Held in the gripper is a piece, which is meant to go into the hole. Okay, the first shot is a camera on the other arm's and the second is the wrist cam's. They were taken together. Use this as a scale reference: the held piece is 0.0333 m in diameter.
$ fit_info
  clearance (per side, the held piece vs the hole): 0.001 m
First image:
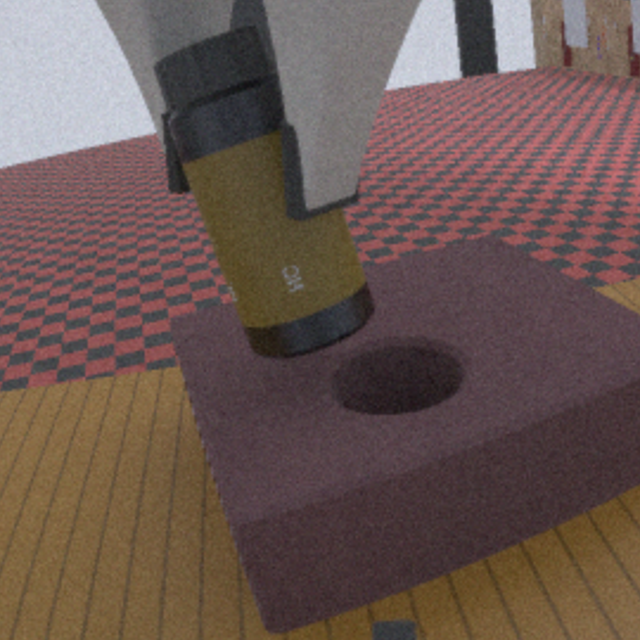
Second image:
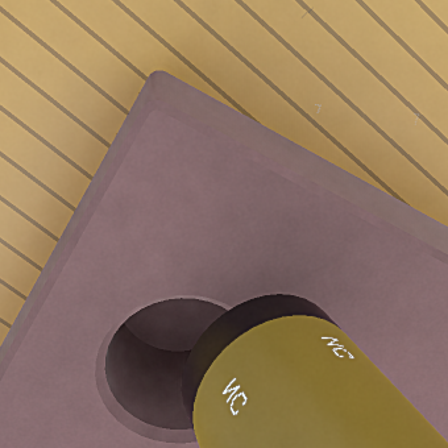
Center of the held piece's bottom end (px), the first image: [315, 333]
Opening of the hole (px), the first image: [395, 372]
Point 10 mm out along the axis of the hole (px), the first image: [392, 338]
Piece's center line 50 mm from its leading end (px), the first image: [248, 146]
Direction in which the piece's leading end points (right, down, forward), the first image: [0.32, 0.93, 0.18]
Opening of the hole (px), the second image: [182, 372]
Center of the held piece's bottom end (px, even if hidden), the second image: [259, 365]
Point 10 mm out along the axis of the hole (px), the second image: [183, 404]
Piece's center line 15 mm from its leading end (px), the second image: [293, 418]
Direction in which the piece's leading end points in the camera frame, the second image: [-0.30, -0.24, 0.92]
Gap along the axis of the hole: 13.7 mm
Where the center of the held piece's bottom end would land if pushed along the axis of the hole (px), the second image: [249, 324]
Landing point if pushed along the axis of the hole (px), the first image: [323, 378]

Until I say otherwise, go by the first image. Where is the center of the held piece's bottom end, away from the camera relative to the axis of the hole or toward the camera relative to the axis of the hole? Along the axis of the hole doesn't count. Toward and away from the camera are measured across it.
Away

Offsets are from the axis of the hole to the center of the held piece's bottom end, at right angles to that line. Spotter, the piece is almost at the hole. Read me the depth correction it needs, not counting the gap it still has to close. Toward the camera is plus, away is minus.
+1.8 mm

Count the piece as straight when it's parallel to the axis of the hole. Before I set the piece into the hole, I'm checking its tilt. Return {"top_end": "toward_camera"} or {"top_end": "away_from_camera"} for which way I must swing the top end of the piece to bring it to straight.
{"top_end": "toward_camera"}

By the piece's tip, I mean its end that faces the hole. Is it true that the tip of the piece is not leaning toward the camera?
No

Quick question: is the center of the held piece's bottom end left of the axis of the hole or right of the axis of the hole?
Left

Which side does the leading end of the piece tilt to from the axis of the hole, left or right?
Right

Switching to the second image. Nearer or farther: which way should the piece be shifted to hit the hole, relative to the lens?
Farther
